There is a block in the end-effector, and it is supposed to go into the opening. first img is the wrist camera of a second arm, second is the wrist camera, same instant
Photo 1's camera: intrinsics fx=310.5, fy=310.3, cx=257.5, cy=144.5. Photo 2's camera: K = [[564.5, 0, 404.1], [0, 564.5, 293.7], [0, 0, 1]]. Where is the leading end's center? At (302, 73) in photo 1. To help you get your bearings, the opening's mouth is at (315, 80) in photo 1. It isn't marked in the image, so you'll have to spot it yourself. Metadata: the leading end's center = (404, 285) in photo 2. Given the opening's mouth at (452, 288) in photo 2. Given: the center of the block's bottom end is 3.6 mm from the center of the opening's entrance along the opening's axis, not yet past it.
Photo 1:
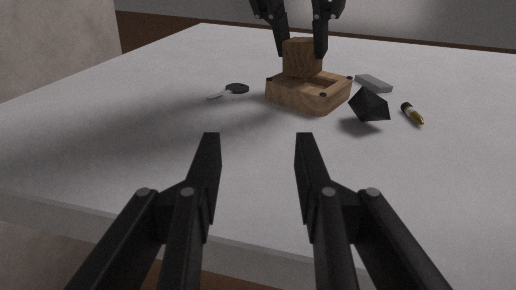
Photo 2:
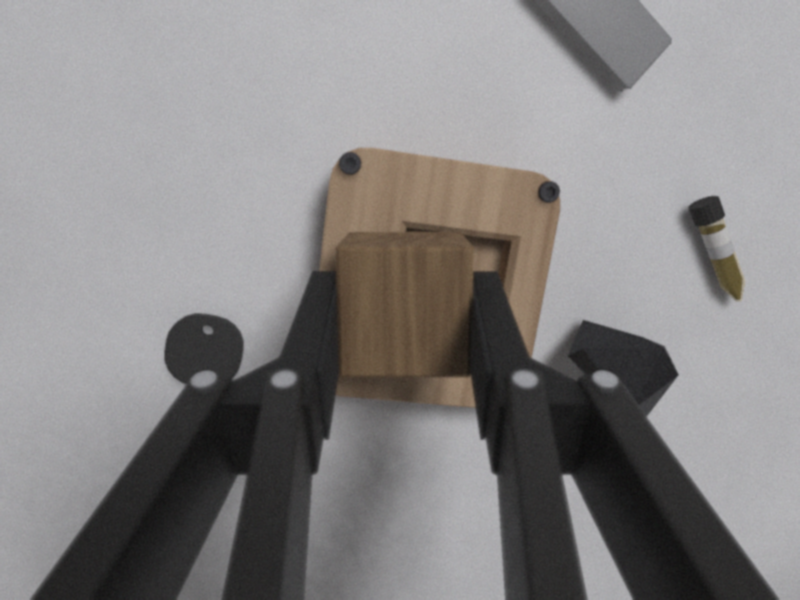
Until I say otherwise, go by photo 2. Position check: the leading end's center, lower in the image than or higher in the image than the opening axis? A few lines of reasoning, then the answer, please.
Leading end at (404, 285), opening at (452, 288)
Gap along the axis ≈ 3.6 mm
Pushed straight in, it lands at (403, 283)
Its miss has a component of 6.6 px up in the image
Scale that way ≈ 3.11 px/mm
Offset = 6.6 / 3.11 = 2.1 mm
=> higher

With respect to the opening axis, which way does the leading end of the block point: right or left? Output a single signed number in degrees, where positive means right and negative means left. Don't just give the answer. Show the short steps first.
Leading end at (404, 285)
30 mm back along its center line: (404, 308)
If it were straight, that would be at (418, 309)
The difference has a component of 13.5 px left
At about 3.89 px/mm, that's 13.5 / 3.89 = 3.5 mm
Its tail end leans asin(3.5 / 30) = 7° that way, so its leading end points right
=> +7

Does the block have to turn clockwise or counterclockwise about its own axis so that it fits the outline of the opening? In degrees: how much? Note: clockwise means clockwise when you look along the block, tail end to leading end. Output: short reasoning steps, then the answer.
Across its leading end, its midline runs from (353, 285) to (455, 285)
Matched to the opening, that would run from (354, 278) to (454, 292)
So it's rolled about 8° counterclockwise
=> clockwise, 8 degrees

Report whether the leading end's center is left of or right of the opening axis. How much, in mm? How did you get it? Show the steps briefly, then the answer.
Leading end at (404, 285), opening at (452, 288)
Gap along the axis ≈ 3.6 mm
Pushed straight in, it lands at (403, 283)
Its miss has a component of 49.4 px left
Scale that way ≈ 3.14 px/mm
Offset = 49.4 / 3.14 = 15.7 mm
=> left, 15.7 mm

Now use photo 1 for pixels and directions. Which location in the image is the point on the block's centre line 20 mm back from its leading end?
(303, 55)

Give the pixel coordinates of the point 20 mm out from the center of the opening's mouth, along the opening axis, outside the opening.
(318, 62)

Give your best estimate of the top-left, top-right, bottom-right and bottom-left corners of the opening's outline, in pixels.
(293, 80), (308, 73), (336, 80), (323, 88)

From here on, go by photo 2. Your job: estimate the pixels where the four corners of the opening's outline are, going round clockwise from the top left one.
(406, 227), (513, 241), (495, 345), (391, 334)

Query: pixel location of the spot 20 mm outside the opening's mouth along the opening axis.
(466, 303)

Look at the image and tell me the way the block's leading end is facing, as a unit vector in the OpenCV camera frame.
[0.00, -0.21, 0.98]

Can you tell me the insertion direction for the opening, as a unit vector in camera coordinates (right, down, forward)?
[-0.12, -0.22, 0.97]

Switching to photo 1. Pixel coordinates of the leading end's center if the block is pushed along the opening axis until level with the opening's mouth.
(302, 77)
